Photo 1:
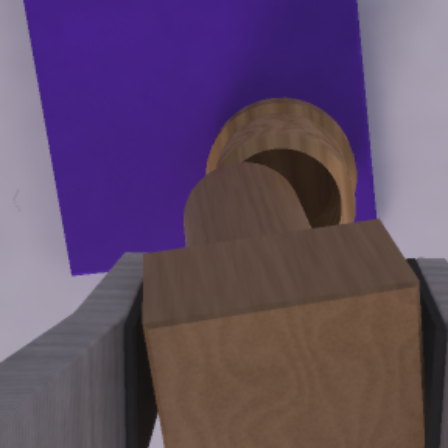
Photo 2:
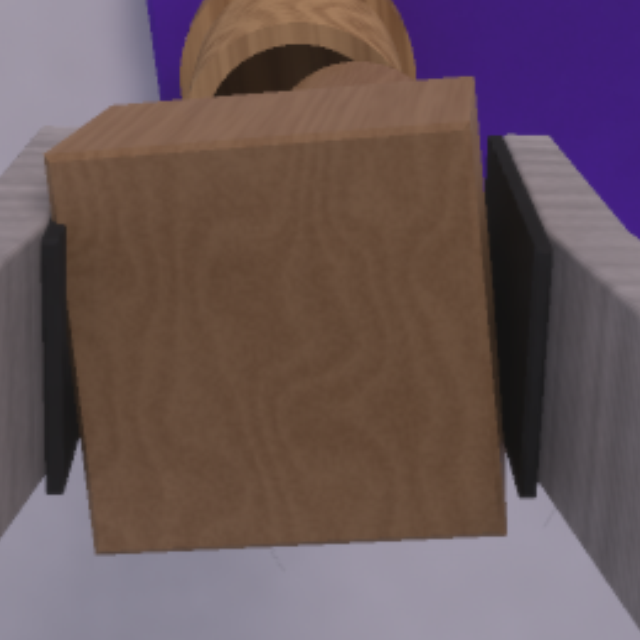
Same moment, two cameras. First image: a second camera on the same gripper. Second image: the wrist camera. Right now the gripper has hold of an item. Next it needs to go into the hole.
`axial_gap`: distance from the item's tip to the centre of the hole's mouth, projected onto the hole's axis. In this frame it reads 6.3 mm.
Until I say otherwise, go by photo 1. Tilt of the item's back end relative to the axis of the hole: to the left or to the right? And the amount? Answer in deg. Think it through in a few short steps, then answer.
Tip at (242, 218)
50 mm back along its center line: (281, 363)
If it were straight, that would be at (225, 327)
The difference has a component of 55.2 px to the right
At about 8.33 px/mm, that's 55.2 / 8.33 = 6.6 mm
Its back end leans asin(6.6 / 50) = 8° that way, so its tip points to the left
=> right, 8°
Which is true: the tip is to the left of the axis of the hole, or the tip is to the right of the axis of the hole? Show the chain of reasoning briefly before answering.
Tip at (242, 218), hole at (281, 208)
Gap along the axis ≈ 6.3 mm
Pushed straight in, it lands at (244, 209)
Its miss has a component of 37.1 px to the left
Scale that way ≈ 5.67 px/mm
Offset = 37.1 / 5.67 = 6.5 mm
=> left
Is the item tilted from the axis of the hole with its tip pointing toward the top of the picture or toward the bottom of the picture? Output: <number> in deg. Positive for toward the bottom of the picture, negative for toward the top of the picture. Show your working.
Tip at (242, 218)
50 mm back along its center line: (281, 363)
If it were straight, that would be at (225, 327)
The difference has a component of 39.1 px toward the bottom of the picture
At about 7.76 px/mm, that's 39.1 / 7.76 = 5.0 mm
Its back end leans asin(5.0 / 50) = 6° that way, so its tip points toward the top of the picture
=> -6
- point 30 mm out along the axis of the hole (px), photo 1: (280, 259)
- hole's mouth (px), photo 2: (298, 135)
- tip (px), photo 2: (358, 151)
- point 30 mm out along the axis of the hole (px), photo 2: (300, 231)
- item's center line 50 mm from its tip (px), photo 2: (299, 289)
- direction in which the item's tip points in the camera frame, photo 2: [0.10, -0.14, 0.98]
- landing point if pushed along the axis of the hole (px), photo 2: (356, 134)
